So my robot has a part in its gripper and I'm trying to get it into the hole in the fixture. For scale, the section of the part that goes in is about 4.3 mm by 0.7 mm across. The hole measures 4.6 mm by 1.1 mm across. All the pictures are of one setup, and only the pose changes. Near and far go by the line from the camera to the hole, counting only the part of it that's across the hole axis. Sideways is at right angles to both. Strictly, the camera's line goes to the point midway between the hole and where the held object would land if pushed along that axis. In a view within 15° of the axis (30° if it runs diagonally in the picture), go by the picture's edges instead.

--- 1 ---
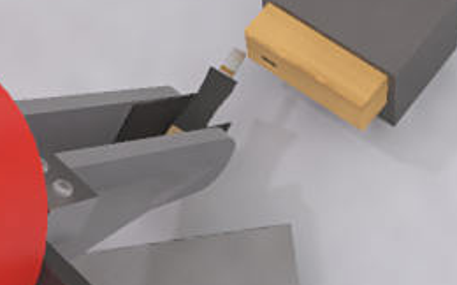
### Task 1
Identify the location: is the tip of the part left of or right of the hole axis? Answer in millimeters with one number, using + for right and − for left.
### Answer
-8.1
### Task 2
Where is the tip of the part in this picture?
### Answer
(240, 50)

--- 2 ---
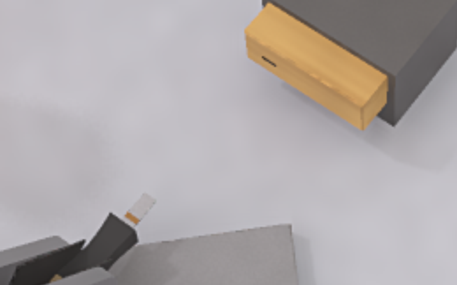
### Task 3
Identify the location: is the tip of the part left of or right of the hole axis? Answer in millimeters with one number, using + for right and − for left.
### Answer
0.0
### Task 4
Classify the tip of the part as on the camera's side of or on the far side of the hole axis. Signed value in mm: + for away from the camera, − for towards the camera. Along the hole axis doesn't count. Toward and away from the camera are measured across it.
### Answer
0.0
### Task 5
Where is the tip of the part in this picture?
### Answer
(150, 196)

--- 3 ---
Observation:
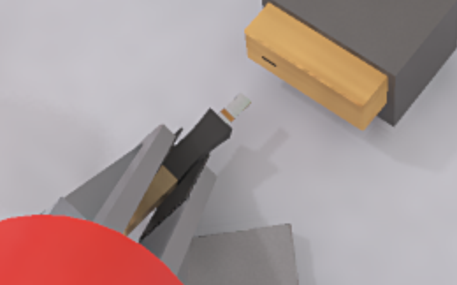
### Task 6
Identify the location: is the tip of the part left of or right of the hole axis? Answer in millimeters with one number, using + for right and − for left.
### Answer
1.7
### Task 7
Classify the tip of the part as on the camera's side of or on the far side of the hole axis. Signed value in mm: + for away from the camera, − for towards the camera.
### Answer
3.9
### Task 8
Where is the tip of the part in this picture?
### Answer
(246, 97)

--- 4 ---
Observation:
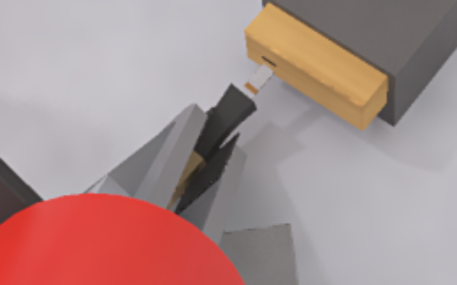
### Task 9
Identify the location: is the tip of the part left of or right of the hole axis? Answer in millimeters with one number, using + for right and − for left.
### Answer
1.1
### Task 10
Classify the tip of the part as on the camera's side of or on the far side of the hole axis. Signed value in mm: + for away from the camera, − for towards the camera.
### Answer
0.5
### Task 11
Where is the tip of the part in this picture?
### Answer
(269, 68)

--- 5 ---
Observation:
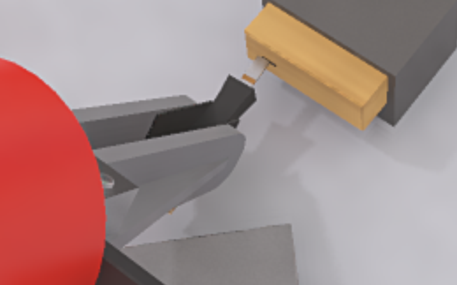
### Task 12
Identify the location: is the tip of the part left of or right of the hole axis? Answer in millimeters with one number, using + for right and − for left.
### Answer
-1.6
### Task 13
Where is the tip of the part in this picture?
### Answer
(264, 58)
